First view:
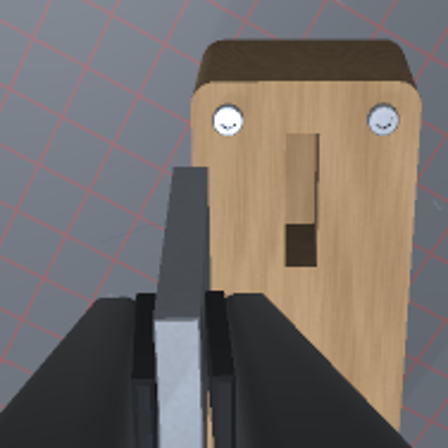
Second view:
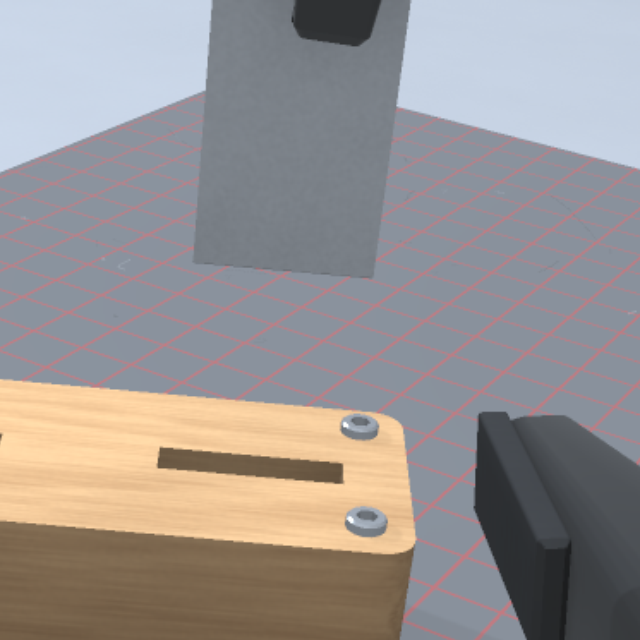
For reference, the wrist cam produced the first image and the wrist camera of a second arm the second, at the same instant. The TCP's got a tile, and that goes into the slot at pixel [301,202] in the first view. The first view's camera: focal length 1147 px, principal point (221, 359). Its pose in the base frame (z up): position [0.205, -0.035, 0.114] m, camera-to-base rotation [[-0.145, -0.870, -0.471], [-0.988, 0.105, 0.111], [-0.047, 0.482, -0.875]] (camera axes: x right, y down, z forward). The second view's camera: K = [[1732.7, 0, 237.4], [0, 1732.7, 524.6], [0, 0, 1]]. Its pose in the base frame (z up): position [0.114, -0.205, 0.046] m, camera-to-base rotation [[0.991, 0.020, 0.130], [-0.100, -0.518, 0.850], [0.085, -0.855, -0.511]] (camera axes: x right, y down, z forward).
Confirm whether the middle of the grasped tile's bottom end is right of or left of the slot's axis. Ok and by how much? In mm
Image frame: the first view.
Left, 15 mm

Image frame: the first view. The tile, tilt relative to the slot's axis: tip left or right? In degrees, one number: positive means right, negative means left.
-2

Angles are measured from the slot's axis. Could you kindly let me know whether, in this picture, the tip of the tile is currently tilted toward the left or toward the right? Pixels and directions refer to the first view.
The tip is tilted toward the left.

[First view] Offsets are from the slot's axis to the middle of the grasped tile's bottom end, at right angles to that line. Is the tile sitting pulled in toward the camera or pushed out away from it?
Pulled in toward the camera, 1 mm.

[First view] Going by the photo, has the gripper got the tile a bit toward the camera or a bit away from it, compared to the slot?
A bit toward the camera, 1 mm.
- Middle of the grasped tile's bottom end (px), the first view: (193, 240)
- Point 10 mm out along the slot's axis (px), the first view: (302, 227)
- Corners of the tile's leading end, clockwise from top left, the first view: (173, 166), (208, 166), (211, 309), (178, 309)
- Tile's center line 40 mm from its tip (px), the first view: (182, 386)
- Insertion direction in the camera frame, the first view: [0.05, -0.48, 0.87]
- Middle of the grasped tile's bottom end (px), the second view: (283, 263)
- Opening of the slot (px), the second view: (250, 465)
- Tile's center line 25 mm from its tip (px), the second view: (304, 55)
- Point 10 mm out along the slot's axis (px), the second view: (258, 388)
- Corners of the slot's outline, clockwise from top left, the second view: (159, 447), (342, 463), (343, 484), (156, 467)
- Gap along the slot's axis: 19 mm
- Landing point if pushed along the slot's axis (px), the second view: (268, 407)
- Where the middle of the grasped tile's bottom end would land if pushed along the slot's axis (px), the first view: (201, 190)
